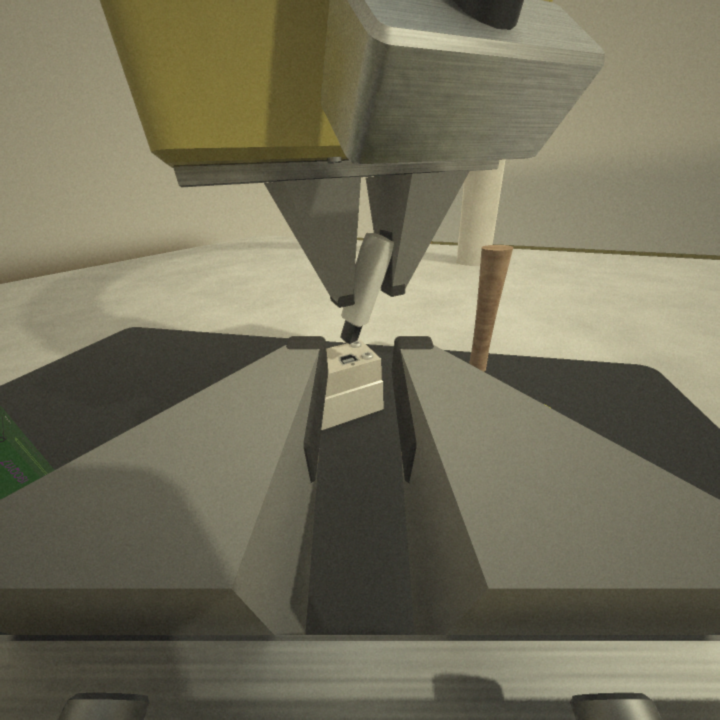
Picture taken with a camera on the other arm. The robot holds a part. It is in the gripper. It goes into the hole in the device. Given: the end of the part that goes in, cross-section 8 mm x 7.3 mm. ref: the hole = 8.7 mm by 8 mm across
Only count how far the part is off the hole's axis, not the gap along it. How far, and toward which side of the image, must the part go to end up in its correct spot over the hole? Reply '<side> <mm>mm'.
left 1.0mm
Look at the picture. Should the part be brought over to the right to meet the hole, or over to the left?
left
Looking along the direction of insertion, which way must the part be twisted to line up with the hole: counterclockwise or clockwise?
clockwise
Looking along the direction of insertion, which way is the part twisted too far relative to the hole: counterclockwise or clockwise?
counterclockwise
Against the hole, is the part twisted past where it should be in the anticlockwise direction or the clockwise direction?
anticlockwise
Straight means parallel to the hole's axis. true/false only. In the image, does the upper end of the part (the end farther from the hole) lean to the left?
false
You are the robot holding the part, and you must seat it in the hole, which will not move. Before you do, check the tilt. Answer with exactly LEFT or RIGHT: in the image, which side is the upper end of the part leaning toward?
RIGHT
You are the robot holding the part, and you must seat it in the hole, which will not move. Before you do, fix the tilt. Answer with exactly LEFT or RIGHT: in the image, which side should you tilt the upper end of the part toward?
LEFT
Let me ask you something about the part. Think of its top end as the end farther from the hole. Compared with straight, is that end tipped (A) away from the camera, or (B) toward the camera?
B
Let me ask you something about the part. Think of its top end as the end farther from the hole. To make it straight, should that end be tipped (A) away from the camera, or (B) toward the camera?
A
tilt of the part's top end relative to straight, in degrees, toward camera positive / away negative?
+4°
